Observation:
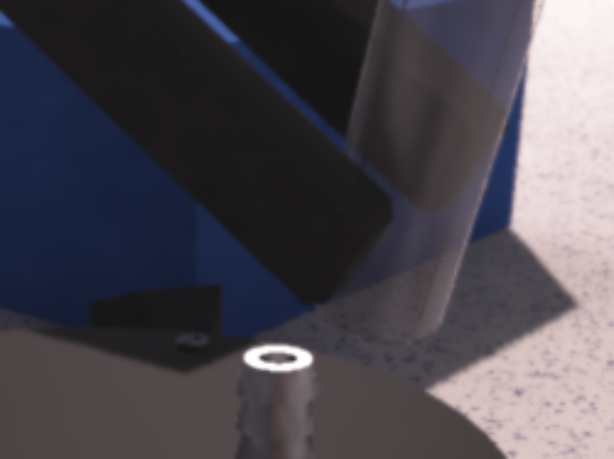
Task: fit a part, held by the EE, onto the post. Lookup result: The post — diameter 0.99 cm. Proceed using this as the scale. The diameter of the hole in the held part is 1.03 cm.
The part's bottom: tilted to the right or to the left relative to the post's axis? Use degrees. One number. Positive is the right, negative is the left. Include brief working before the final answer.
Bottom at [375, 302]
30 mm back along its center line: [449, 43]
If it were straight, that would be at [393, 10]
The difference has a component of 53.0 px to the right
At about 10.4 px/mm, that's 53.0 / 10.4 = 5.1 mm
Its rear end leans asin(5.1 / 30) = 10° that way, so its bottom points to the left
=> -10
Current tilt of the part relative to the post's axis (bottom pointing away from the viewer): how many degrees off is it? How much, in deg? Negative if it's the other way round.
+17
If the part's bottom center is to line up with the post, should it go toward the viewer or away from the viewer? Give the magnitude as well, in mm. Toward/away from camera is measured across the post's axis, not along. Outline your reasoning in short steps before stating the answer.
Bottom at [375, 302], post at [278, 358]
Gap along the axis ≈ 9.4 mm
Pushed straight on, it lands at [370, 384]
Its miss has a component of 23.4 px toward the viewer
Scale that way ≈ 3.0 px/mm
Offset = 23.4 / 3.0 = 7.8 mm
=> 7.8 mm away
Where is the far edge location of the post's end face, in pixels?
[279, 347]
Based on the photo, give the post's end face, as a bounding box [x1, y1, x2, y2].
[245, 347, 311, 369]
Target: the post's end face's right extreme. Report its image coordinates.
[311, 359]
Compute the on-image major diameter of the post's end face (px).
66
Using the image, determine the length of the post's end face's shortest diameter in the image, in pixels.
22
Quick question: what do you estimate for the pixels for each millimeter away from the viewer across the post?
2.9
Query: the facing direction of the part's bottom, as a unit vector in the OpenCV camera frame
[-0.15, 0.69, 0.71]
